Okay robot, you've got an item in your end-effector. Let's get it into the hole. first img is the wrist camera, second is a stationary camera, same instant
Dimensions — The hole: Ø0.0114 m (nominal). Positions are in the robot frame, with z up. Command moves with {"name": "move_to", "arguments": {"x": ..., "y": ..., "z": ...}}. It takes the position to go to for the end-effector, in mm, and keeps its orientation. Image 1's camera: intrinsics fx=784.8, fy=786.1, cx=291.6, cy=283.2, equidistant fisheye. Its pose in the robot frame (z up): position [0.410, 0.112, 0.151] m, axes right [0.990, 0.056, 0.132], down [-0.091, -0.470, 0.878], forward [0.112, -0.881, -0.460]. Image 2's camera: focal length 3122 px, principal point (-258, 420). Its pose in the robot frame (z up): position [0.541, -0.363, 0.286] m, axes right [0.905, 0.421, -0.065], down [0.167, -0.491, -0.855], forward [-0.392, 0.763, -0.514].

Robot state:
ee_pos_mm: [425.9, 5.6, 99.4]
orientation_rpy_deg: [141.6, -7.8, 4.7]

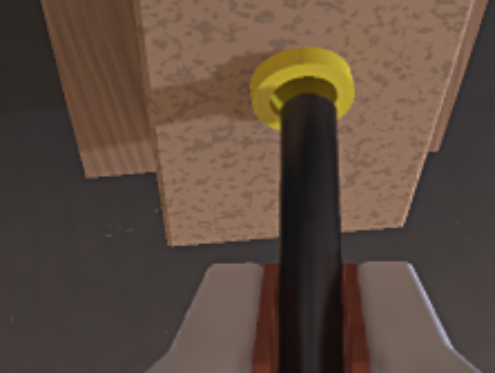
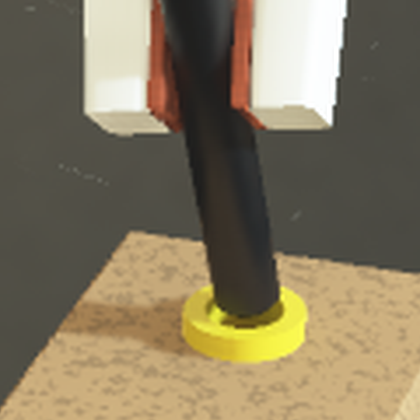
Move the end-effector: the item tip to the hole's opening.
{"name": "move_to", "arguments": {"x": 425.2, "y": 5.7, "z": 98.7}}
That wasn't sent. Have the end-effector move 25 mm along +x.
{"name": "move_to", "arguments": {"x": 450.9, "y": 5.6, "z": 99.4}}
